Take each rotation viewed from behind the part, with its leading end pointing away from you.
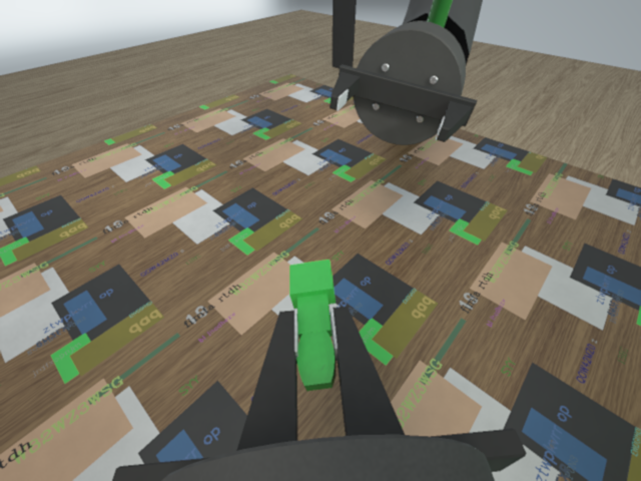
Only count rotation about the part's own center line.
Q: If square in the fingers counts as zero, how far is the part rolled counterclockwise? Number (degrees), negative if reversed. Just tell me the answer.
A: 6
